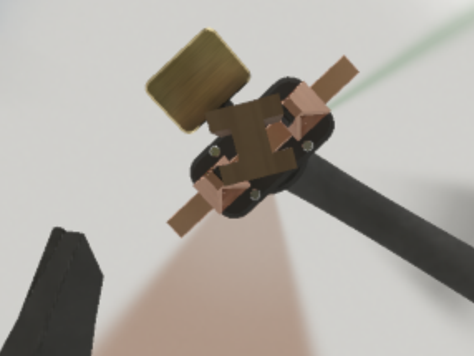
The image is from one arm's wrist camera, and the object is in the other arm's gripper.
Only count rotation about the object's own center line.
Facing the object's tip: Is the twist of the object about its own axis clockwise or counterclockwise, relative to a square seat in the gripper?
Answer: Clockwise

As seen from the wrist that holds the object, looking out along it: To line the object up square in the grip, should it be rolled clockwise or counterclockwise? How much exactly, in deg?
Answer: Clockwise, 28.4°

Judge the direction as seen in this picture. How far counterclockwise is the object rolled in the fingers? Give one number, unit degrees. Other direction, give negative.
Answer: -28.4

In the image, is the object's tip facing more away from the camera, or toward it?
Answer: Toward
